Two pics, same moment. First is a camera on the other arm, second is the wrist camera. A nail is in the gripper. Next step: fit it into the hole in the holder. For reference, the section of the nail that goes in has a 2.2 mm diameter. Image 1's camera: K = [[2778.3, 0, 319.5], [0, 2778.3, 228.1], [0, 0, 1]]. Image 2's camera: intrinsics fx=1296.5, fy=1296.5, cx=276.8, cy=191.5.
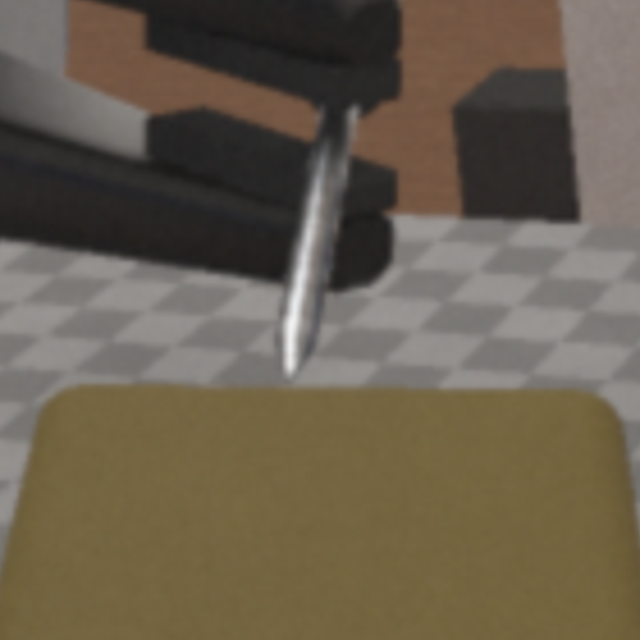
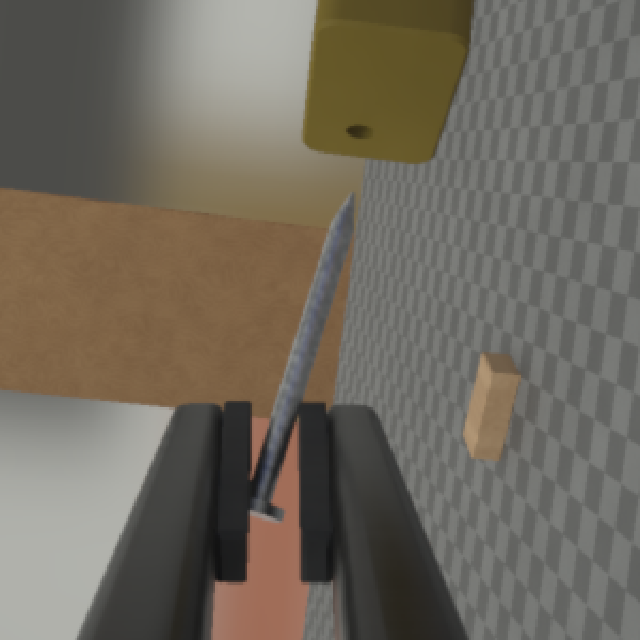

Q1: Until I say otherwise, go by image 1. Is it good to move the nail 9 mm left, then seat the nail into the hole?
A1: No. That move goes the wrong way. Tilt the nail's back end 5° left and 10° away from the camera, pivoting on its tip. Shift the nail 9 mm right. Then slide it straight in.
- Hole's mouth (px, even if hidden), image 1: [481, 498]
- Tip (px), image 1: [288, 381]
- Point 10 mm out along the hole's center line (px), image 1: [475, 397]
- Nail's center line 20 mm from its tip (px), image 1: [328, 163]
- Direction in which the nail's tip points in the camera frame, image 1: [-0.10, 0.55, -0.83]
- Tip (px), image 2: [353, 192]
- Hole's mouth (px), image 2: [360, 131]
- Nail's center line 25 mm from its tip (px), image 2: [270, 462]
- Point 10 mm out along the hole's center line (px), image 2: [350, 224]
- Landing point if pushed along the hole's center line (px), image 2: [364, 88]
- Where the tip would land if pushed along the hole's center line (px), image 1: [280, 488]
